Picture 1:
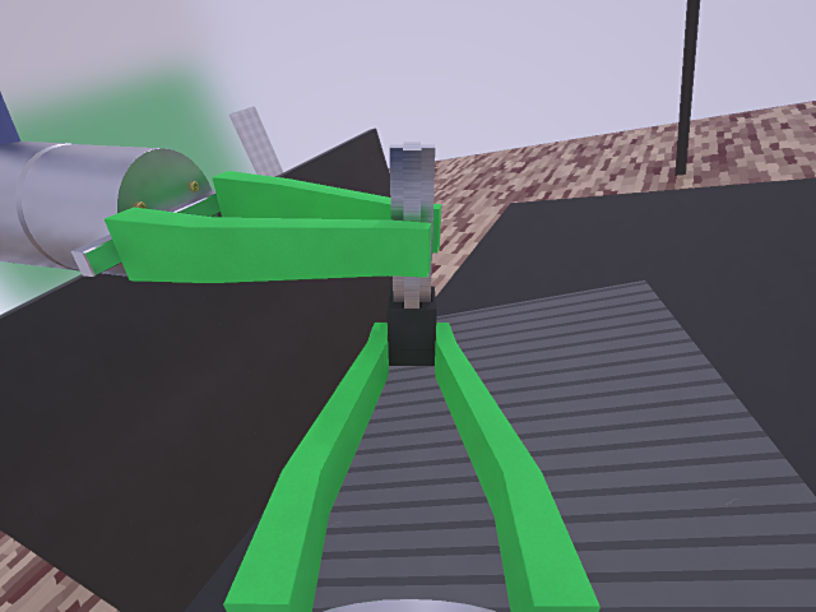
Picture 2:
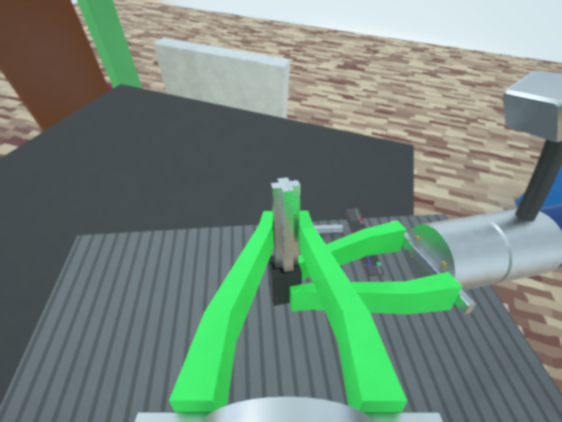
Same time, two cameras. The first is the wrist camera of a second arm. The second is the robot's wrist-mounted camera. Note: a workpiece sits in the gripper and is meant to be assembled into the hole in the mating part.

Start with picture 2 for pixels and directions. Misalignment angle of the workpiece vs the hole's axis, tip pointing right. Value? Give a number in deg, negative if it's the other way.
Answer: 0
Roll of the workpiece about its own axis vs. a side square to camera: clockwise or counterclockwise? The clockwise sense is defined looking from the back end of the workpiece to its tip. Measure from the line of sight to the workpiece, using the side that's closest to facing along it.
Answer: Counterclockwise
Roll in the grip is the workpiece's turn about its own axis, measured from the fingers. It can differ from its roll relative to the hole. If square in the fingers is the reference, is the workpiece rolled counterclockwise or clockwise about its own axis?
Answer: Counterclockwise
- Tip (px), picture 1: (411, 298)
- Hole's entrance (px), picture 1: (411, 296)
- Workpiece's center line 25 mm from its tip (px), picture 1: (412, 247)
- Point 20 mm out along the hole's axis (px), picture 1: (411, 256)
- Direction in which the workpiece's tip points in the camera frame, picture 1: [0.00, 0.85, 0.53]
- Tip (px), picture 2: (286, 263)
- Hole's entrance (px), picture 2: (283, 263)
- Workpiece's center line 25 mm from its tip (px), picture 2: (286, 236)
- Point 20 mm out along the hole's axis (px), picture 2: (283, 242)
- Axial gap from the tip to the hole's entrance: 0.02 cm
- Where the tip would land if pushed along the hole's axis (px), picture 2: (286, 263)
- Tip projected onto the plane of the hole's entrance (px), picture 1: (411, 298)
